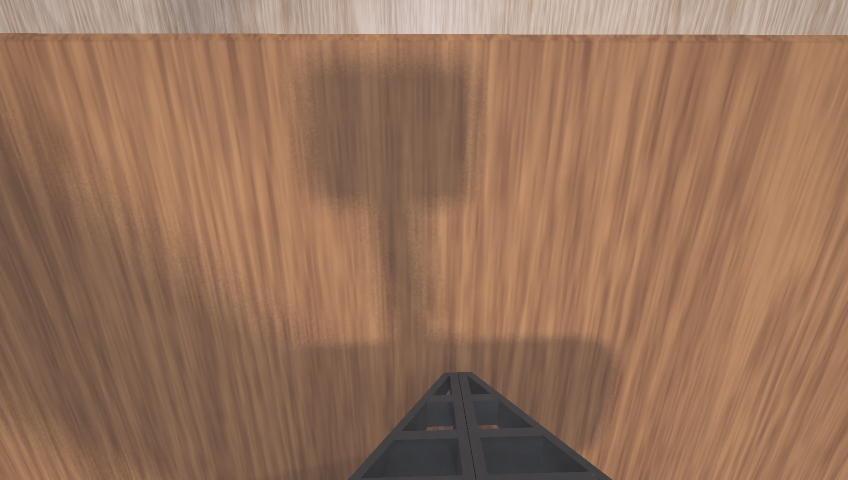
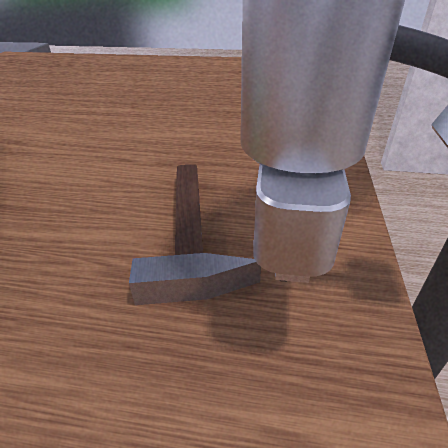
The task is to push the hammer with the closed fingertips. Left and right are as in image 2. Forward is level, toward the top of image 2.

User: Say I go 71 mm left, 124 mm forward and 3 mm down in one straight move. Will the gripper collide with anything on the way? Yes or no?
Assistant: Yes
